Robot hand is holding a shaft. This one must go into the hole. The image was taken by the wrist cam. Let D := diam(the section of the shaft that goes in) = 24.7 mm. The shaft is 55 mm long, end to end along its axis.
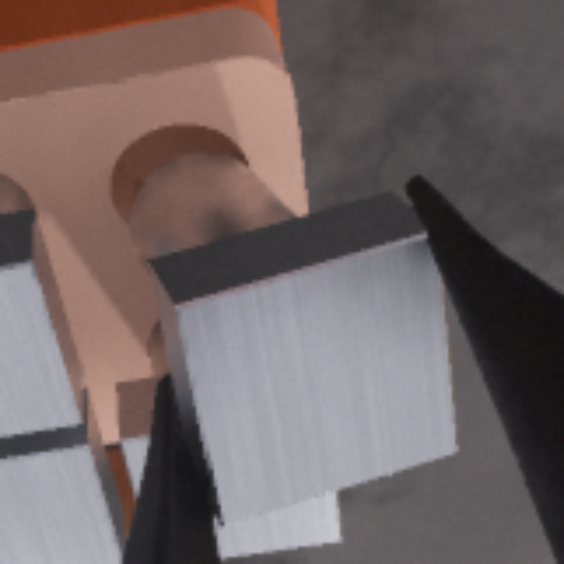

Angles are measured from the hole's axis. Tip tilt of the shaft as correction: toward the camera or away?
As correction, the tip should be tilted 11° toward the camera.
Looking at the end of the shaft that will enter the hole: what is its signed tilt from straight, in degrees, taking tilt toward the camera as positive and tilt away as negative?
-11°
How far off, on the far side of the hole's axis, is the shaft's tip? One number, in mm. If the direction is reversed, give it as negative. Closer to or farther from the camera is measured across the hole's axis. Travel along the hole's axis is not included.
2.9
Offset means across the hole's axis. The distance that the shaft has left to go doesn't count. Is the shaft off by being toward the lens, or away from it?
Away from the lens, 2.9 mm.
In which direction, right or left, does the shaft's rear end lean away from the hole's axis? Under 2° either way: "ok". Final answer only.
right
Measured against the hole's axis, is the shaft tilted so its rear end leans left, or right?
right
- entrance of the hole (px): (180, 185)
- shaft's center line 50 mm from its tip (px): (310, 364)
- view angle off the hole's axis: 34°
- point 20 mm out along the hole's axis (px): (191, 254)
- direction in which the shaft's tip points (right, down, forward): [-0.20, -0.35, 0.92]
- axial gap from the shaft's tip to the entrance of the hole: 7.0 mm
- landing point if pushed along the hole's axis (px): (194, 196)
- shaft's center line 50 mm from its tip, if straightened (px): (237, 437)
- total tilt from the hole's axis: 17°
